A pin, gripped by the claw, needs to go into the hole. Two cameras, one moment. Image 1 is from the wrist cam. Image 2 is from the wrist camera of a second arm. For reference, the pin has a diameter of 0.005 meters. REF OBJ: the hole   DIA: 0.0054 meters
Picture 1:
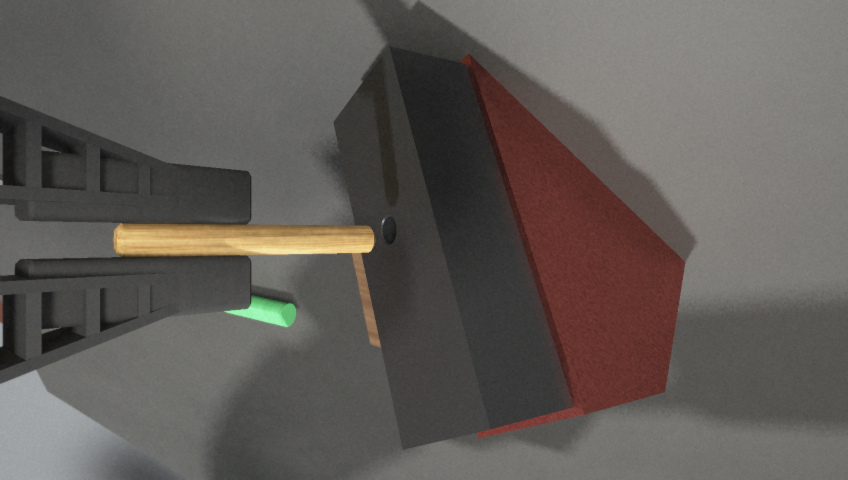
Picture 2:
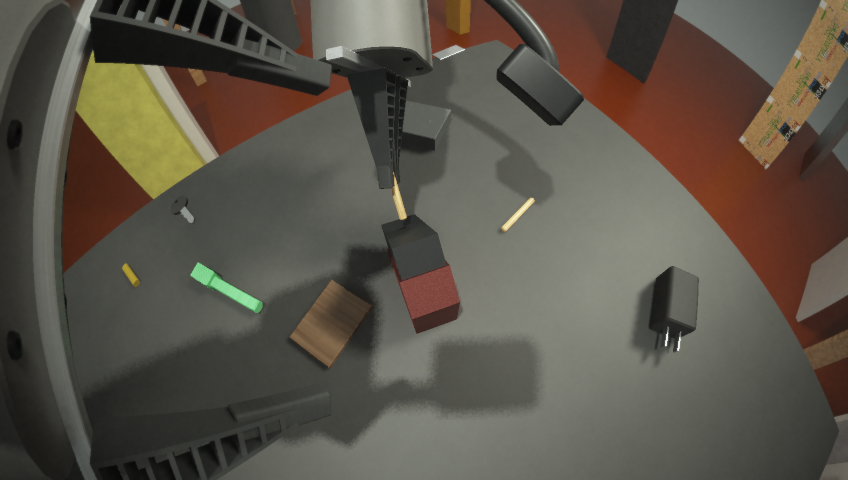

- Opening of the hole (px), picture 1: x=388, y=229
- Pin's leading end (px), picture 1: x=370, y=239
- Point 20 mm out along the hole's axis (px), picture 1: x=292, y=229
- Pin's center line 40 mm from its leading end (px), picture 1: x=132, y=240
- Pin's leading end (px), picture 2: x=403, y=219
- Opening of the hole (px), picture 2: x=402, y=228
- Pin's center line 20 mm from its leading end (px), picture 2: x=395, y=190
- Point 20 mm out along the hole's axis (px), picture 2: x=393, y=199
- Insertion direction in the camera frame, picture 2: [0.27, 0.92, 0.27]
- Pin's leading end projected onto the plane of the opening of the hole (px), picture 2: x=406, y=227
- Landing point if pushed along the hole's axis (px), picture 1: x=397, y=239
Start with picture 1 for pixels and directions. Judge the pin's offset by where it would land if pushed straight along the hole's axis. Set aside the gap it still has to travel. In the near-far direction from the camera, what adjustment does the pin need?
Move it farther from the camera.
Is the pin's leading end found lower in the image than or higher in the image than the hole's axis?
Lower
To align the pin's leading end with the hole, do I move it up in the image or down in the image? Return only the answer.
Up
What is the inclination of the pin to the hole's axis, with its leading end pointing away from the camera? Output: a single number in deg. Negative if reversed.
0
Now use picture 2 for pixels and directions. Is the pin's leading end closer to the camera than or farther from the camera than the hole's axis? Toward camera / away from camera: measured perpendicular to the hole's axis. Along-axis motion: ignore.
Closer
